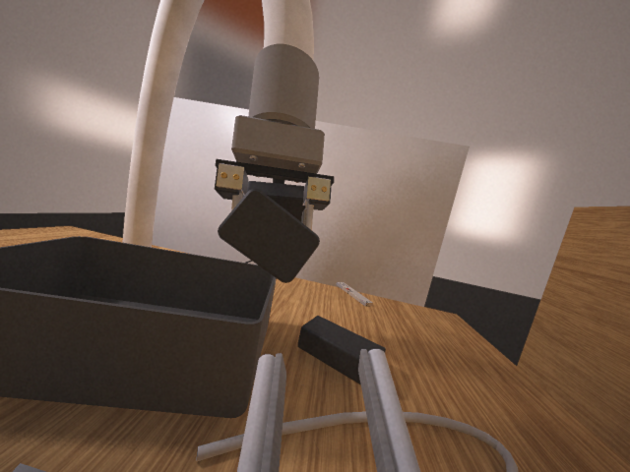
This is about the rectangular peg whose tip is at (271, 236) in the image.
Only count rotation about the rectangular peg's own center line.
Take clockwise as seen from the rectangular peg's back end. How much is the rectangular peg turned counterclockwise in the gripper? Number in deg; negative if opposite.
32

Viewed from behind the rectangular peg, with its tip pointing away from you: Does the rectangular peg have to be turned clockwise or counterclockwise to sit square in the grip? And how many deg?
clockwise, 32°

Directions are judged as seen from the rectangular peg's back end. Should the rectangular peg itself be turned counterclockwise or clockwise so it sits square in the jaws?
clockwise
